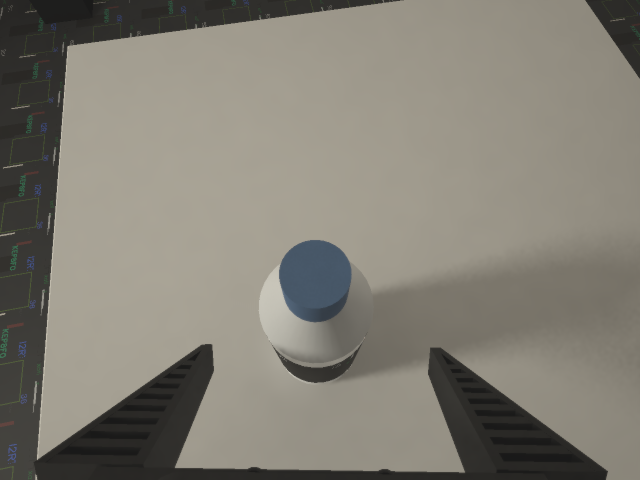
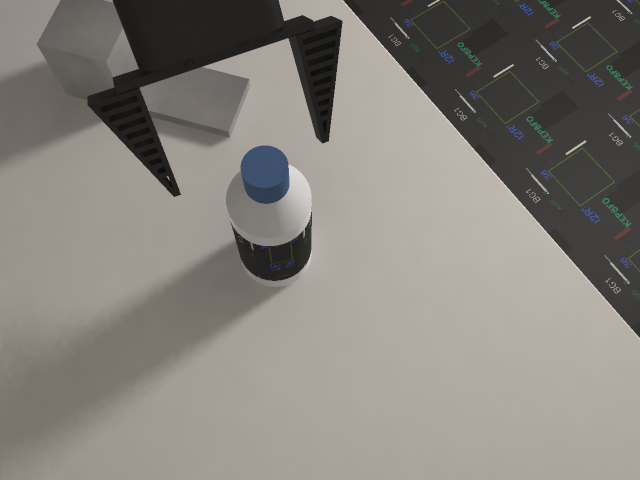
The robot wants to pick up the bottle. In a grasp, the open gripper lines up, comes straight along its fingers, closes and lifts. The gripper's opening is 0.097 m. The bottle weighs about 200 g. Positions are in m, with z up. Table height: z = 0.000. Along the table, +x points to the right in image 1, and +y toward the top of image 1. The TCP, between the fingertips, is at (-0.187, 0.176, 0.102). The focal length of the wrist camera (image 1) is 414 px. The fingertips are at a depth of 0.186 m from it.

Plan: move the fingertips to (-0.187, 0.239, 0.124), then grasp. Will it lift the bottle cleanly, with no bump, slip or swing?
No.

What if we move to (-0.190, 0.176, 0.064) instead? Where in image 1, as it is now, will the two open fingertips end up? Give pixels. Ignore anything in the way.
(224, 368) and (405, 371)

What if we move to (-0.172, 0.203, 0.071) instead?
(259, 317) and (437, 319)
